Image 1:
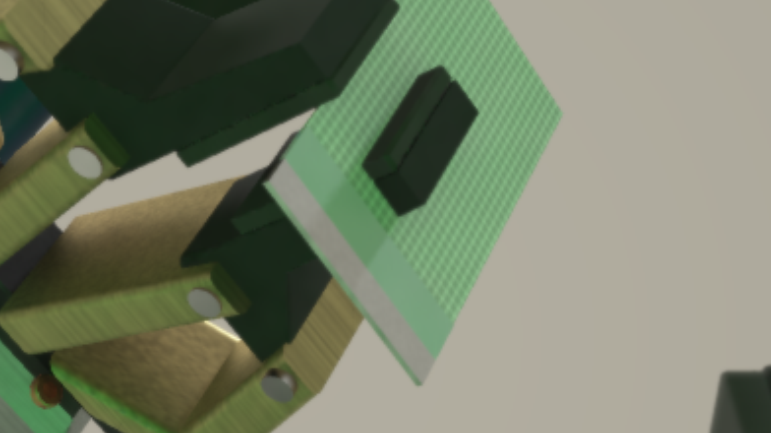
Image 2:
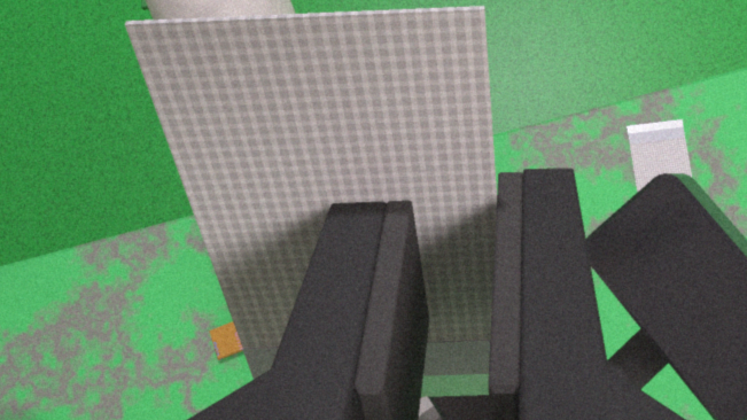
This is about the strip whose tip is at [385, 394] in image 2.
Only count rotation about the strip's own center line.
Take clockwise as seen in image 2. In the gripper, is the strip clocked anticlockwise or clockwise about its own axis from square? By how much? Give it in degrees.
anticlockwise, 2 deg
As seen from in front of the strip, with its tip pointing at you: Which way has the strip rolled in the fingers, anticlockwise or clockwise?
clockwise
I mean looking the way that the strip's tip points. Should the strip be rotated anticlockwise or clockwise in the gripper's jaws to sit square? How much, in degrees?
clockwise, 2 deg
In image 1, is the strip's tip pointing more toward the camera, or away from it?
toward
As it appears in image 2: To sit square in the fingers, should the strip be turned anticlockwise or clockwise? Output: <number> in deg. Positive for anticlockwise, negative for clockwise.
-2
